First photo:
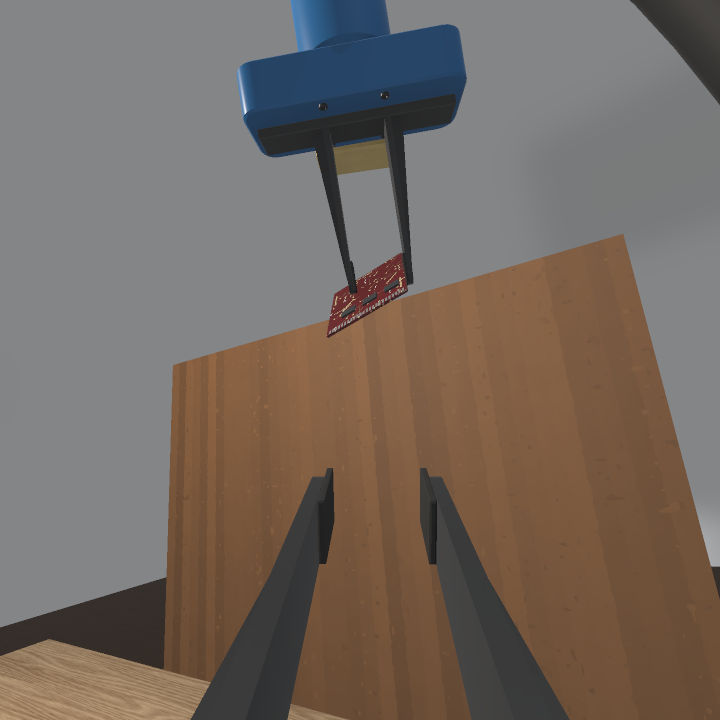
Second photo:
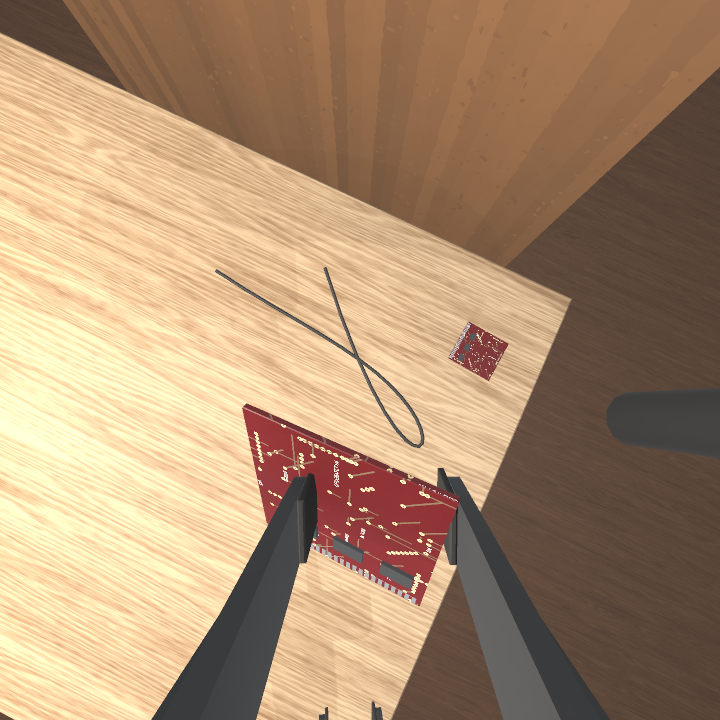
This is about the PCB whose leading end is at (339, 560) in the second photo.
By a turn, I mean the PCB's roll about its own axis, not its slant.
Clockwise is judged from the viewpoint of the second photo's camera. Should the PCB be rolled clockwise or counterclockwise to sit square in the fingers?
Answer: counterclockwise
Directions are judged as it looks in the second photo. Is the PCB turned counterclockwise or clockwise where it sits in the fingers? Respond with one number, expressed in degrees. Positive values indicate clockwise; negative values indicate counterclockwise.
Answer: 25
